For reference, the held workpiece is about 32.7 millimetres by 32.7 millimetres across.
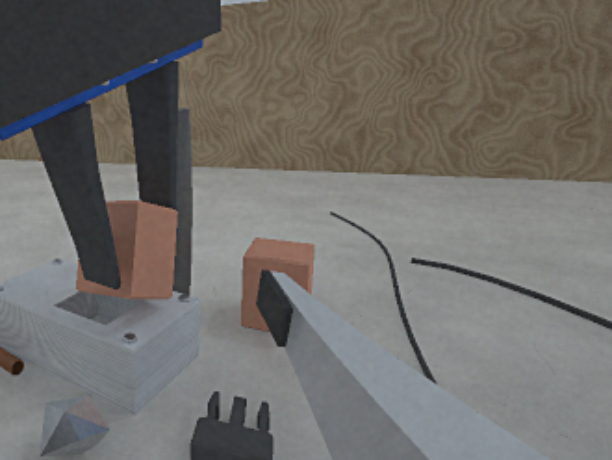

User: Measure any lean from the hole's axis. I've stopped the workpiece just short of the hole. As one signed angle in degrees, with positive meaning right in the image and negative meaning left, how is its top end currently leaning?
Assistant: 7°
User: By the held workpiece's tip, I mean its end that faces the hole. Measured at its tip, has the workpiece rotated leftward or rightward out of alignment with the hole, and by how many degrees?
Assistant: Leftward, 7°
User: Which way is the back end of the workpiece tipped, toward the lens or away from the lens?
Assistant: Away from the lens
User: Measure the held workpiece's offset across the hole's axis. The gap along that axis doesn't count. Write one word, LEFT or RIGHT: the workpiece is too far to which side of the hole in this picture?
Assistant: RIGHT
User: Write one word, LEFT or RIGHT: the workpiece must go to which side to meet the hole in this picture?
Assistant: LEFT
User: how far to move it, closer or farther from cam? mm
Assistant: farther, 9.1 mm
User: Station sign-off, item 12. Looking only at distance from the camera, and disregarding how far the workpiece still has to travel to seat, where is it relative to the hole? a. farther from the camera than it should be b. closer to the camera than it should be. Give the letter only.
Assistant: b
